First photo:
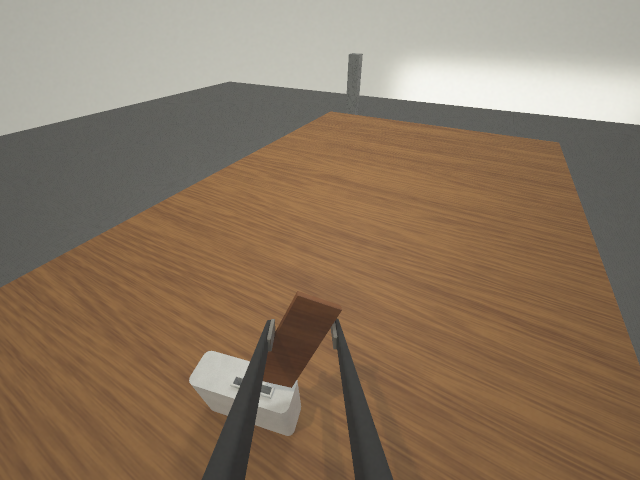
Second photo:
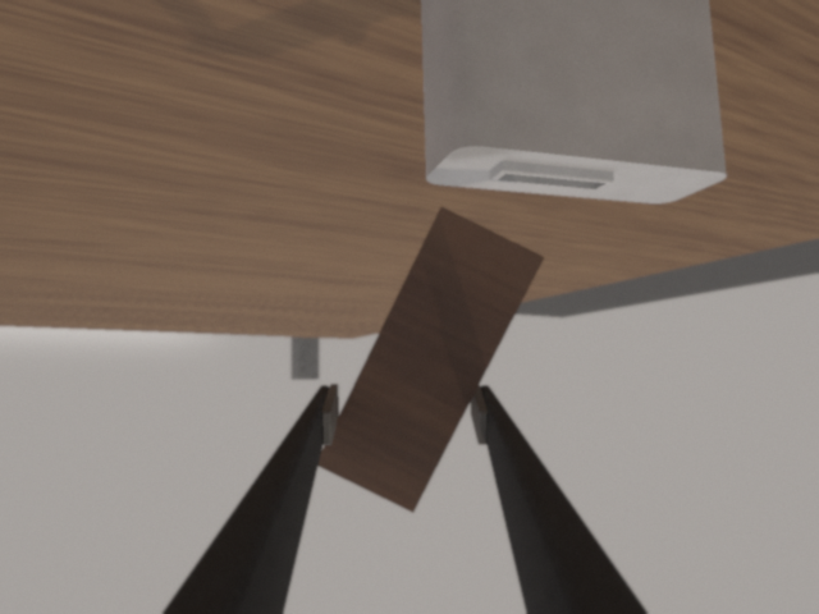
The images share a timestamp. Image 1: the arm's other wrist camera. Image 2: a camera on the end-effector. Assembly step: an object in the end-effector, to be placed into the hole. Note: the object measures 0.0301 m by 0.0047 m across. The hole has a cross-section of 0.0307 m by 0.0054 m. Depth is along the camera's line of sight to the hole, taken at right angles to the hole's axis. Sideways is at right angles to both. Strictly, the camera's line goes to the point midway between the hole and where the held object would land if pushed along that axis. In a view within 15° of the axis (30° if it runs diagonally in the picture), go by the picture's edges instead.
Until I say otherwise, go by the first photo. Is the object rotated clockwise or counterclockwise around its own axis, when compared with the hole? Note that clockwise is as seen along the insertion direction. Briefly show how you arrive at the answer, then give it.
Across its leading end, its midline runs from (252, 376) to (291, 385)
Matched to the hole, that would run from (254, 370) to (290, 390)
So it's rolled about 18° counterclockwise
=> Counterclockwise

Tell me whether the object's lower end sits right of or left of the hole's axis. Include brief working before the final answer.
Leading end at (272, 380), hole at (252, 385)
Gap along the axis ≈ 14.4 mm
Pushed straight in, it lands at (274, 388)
Its miss has a component of 20.2 px right
Scale that way ≈ 1.42 px/mm
Offset = 20.2 / 1.42 = 14.2 mm
=> Right

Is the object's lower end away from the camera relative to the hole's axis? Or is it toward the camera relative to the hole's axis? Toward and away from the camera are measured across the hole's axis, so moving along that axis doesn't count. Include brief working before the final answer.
The first photo: leading end at (272, 380), hole at (252, 385)
The second photo: leading end at (492, 231), hole at (552, 181)
Let g be the gap along the axis, d the offset away from the first photo's camera, and s the offset to the right in the first photo
s ≈ 14.2 mm
In the first photo it looks -4.4 mm out along the axis: 0.42 g + 0.91 d - 0.07 s = -4.4
In the second photo it looks 11.4 mm out along the axis: 0.95 g + 0.31 d + 0.07 s = 11.4
Solving: g = 14.3 mm, d = -10.4 mm
=> Toward

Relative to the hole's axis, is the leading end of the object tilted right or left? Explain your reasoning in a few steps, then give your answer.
Leading end at (272, 380)
50 mm back along its center line: (301, 332)
If it were straight, that would be at (261, 345)
The difference has a component of 42.7 px right
At about 1.65 px/mm, that's 42.7 / 1.65 = 25.9 mm
Its tail end leans asin(25.9 / 50) = 31° that way, so its leading end points left
=> Left
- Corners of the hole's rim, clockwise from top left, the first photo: (236, 376), (272, 387), (269, 394), (232, 383)
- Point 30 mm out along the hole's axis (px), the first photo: (244, 368)
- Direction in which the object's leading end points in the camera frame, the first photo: [-0.44, 0.82, 0.37]
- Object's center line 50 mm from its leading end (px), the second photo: (409, 397)
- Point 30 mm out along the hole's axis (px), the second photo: (558, 290)
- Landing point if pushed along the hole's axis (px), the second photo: (489, 179)

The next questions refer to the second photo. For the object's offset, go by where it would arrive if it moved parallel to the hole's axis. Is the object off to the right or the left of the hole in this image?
The left
